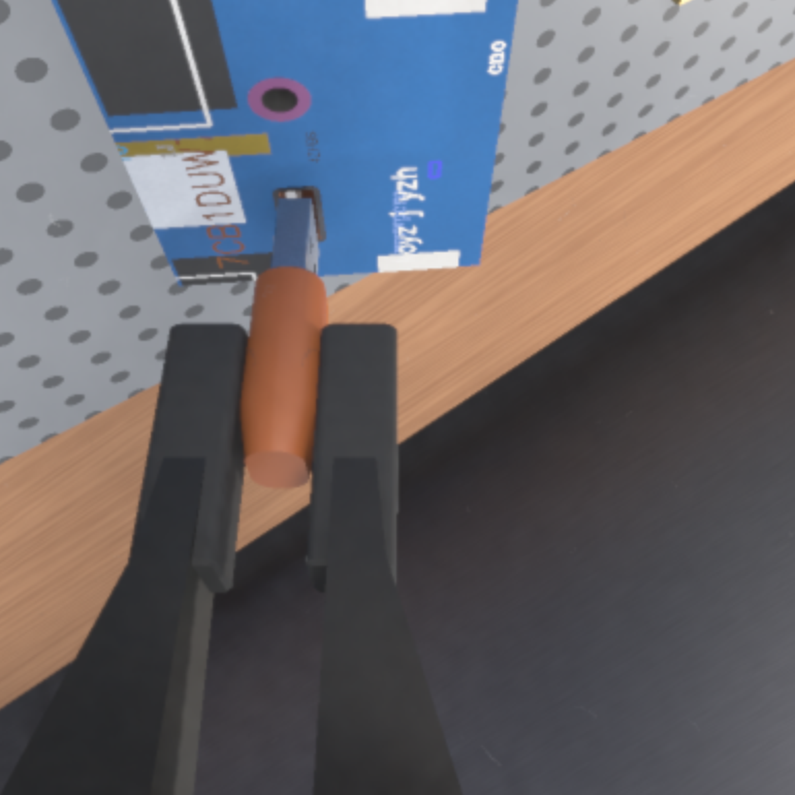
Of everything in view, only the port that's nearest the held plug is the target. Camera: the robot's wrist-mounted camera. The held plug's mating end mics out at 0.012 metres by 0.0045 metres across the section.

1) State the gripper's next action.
Swing the held plug's rear end 5° to the right and 4° away from the viewer, pivoting on its tip. Move the held plug 2.0 mm away from the viewer. Then slide it straight in.

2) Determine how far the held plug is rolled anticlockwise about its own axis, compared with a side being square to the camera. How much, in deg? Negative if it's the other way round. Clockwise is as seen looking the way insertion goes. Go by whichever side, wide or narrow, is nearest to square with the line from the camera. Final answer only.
9
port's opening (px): [300, 216]
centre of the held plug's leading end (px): [299, 225]
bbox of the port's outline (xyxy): [278, 189, 321, 241]
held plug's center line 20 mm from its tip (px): [288, 348]
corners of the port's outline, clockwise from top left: [278, 191], [313, 189], [321, 239], [288, 241]
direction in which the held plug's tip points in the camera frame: [0.00, -0.83, 0.56]
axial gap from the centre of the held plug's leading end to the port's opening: 2.9 mm
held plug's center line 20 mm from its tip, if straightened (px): [303, 354]
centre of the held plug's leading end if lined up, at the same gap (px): [301, 233]
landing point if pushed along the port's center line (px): [298, 208]
